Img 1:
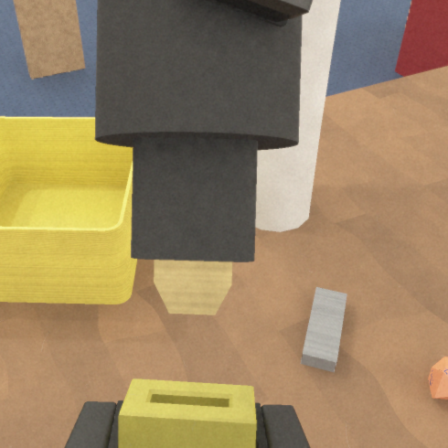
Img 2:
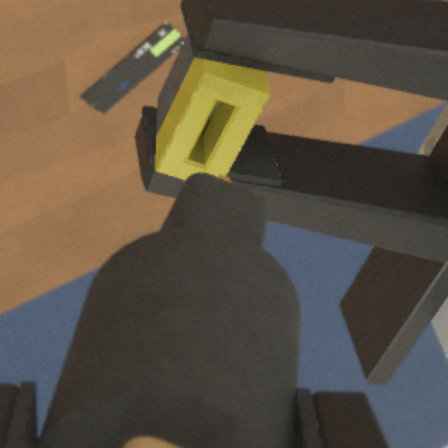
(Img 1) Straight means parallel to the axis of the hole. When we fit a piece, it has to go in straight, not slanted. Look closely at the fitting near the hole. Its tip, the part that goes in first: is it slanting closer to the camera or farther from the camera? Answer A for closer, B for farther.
A
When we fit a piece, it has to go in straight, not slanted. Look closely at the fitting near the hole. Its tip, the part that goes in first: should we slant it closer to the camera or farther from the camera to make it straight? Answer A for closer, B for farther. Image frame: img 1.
B
